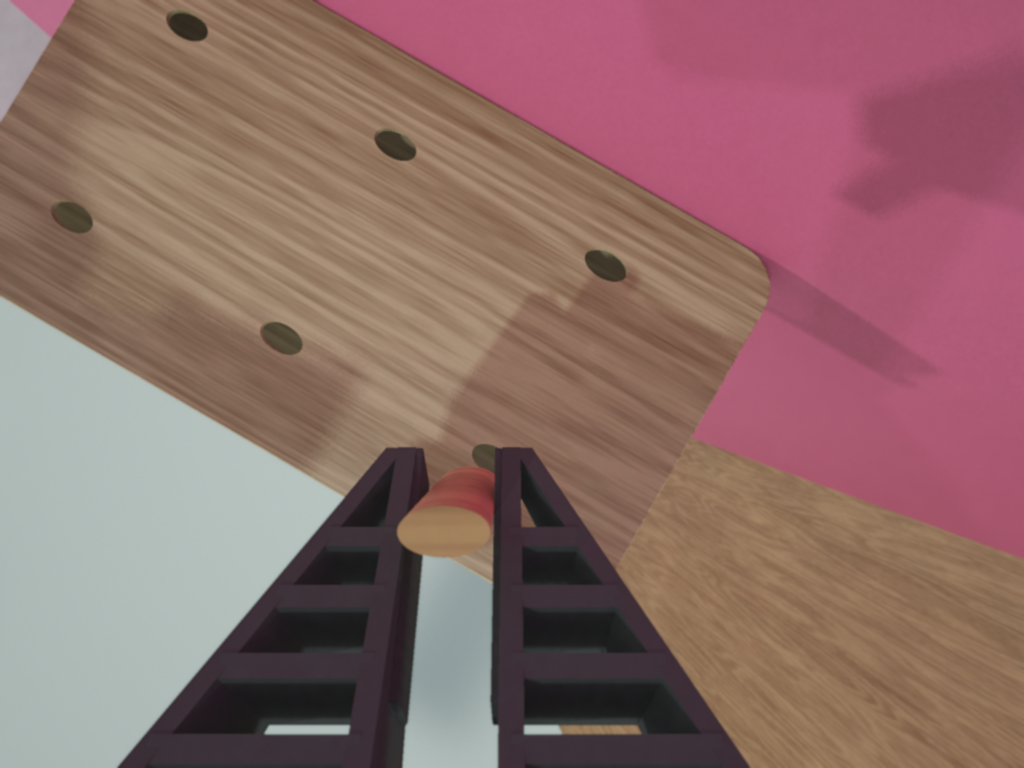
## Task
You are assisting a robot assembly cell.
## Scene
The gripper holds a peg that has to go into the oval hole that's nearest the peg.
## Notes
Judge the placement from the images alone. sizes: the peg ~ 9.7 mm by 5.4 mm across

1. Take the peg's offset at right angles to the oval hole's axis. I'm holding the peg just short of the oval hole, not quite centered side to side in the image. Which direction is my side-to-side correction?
Rightward.

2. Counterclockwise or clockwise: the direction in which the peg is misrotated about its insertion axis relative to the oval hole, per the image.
counterclockwise
